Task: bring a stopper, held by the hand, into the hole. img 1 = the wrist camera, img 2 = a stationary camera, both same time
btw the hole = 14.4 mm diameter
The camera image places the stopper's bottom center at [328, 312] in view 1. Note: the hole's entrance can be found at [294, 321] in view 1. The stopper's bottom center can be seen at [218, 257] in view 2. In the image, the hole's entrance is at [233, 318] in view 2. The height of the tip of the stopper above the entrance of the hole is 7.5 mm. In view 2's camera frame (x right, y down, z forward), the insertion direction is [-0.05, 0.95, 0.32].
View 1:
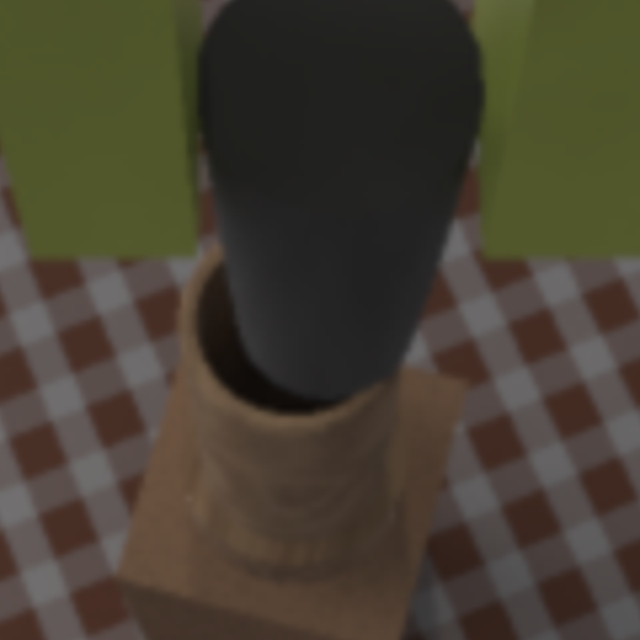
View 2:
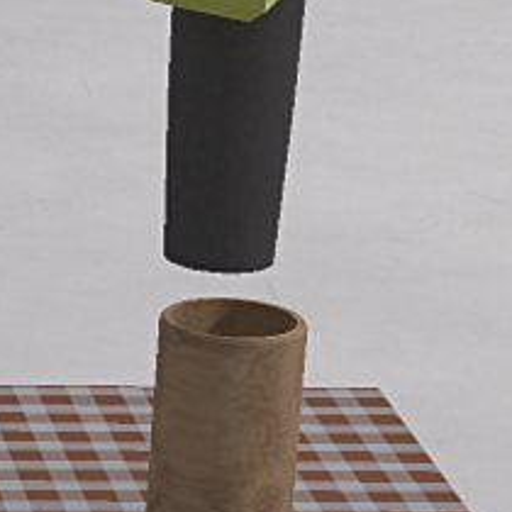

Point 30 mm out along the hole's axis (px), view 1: [294, 158]
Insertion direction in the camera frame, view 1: [0.00, 0.25, 0.97]
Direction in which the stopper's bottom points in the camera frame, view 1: [0.00, 0.25, 0.97]
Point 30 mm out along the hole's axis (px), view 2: [254, 57]
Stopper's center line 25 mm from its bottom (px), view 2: [235, 37]
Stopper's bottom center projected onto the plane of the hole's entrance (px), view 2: [213, 321]
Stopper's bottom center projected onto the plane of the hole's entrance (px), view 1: [326, 345]
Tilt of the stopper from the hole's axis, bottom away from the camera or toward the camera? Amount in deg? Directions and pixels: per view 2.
0°
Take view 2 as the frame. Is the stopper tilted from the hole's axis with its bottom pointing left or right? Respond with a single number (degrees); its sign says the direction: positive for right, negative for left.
0
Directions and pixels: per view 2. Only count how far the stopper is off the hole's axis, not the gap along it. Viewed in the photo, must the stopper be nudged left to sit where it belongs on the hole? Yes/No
No
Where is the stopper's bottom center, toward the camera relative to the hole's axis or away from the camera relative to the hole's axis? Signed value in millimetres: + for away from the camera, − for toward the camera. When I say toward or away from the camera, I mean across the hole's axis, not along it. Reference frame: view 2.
-2.0
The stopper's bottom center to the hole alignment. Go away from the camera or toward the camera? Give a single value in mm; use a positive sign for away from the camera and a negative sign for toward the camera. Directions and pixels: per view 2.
2.0
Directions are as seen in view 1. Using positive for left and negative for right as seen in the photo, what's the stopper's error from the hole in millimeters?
-2.4 mm
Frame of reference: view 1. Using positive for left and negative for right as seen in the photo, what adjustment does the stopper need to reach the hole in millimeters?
+2.4 mm
